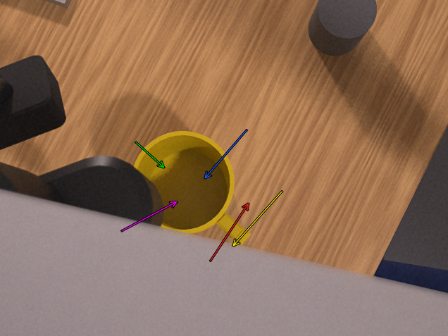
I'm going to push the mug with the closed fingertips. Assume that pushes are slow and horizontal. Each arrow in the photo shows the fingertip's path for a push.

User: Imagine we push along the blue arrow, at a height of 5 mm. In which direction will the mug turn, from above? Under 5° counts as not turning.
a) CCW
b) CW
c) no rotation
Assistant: c
